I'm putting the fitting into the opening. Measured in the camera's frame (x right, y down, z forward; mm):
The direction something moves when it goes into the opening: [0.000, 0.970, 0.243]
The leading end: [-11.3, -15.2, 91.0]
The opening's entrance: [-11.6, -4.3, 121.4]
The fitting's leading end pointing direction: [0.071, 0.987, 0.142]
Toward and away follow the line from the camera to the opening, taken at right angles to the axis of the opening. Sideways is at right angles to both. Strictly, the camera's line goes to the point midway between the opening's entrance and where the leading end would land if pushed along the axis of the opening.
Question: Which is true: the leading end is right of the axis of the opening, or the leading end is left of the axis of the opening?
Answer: Left
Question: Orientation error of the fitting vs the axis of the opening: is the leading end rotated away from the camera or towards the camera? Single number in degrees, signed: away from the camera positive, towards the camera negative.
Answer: -6
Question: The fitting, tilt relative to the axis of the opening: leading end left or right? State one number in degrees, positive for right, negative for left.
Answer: +3
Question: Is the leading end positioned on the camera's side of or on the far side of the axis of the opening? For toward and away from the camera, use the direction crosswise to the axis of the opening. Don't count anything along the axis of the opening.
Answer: Camera's side
